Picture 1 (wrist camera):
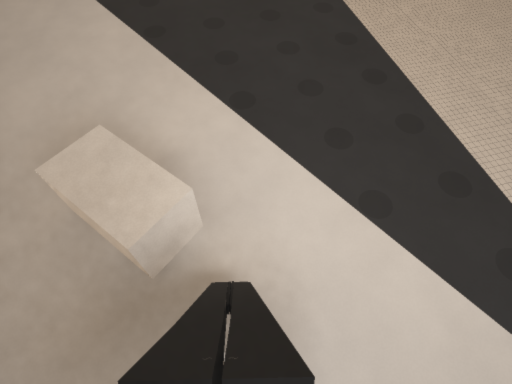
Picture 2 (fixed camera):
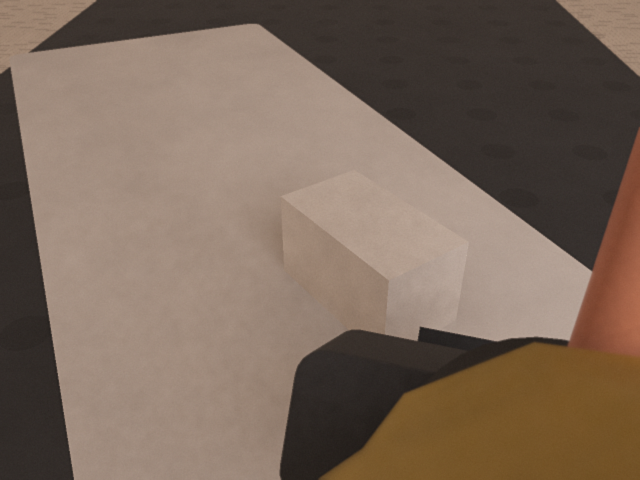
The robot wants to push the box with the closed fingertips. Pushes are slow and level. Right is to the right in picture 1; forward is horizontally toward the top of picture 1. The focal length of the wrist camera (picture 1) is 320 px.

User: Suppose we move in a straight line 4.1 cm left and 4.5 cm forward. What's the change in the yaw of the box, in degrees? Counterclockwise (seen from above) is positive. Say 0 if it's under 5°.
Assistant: 10

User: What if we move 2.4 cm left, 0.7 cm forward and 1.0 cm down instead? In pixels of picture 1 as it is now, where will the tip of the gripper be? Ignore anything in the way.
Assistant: [186, 277]

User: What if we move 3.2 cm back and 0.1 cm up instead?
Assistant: [227, 361]
